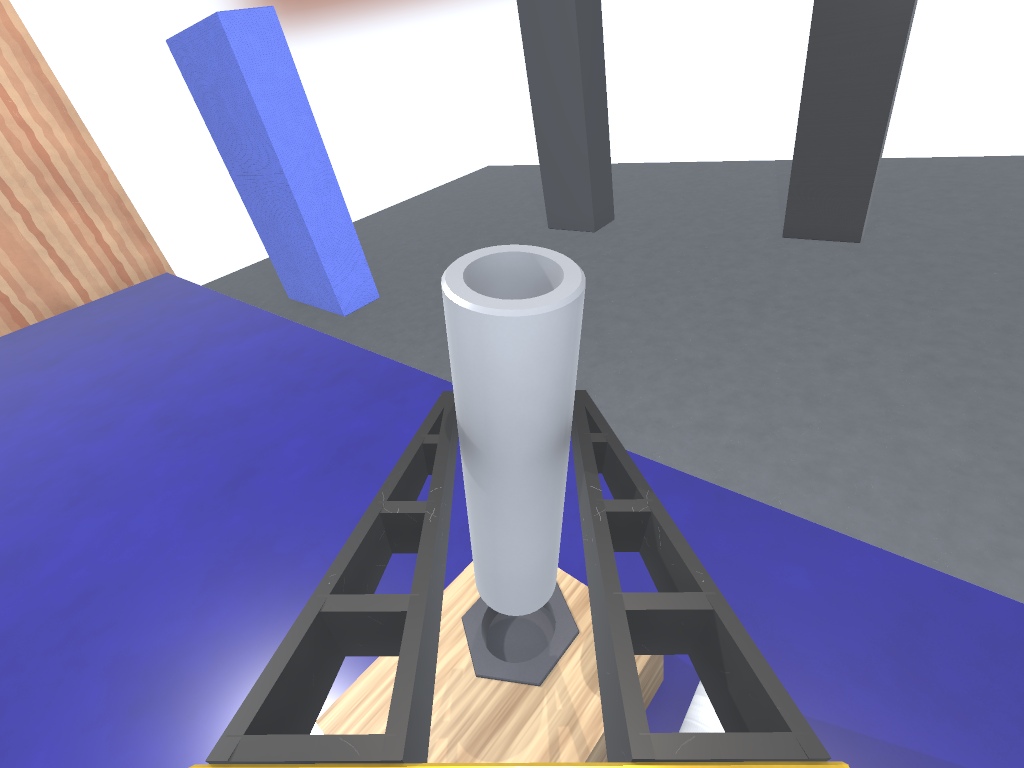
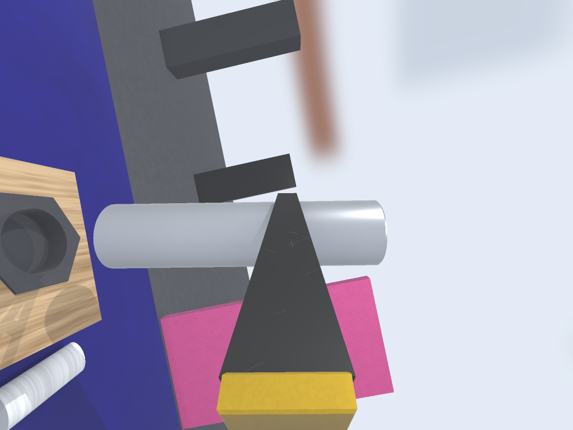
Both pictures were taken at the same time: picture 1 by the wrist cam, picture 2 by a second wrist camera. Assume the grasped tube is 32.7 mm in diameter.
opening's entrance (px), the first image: (518, 623)
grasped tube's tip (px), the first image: (515, 574)
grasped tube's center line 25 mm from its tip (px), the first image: (515, 540)
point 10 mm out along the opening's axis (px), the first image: (514, 611)
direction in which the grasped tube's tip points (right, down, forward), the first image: [0.01, 0.76, 0.65]
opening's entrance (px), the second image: (37, 240)
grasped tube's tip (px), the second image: (116, 236)
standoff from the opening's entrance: 39.5 mm
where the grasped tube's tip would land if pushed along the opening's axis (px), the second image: (44, 251)
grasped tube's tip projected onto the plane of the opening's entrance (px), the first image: (531, 627)
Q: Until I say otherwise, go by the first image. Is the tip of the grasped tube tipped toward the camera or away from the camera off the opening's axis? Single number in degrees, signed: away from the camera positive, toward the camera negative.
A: 8
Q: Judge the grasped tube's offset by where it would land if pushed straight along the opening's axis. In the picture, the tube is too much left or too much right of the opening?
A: Too much right
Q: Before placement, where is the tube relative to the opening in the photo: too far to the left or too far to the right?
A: It's too far to the right.
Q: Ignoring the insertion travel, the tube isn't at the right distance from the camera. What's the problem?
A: It's too close to the camera.
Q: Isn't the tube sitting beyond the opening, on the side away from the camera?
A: No
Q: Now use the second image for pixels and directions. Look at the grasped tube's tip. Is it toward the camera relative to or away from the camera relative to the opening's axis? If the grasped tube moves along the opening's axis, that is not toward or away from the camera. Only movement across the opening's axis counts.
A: away
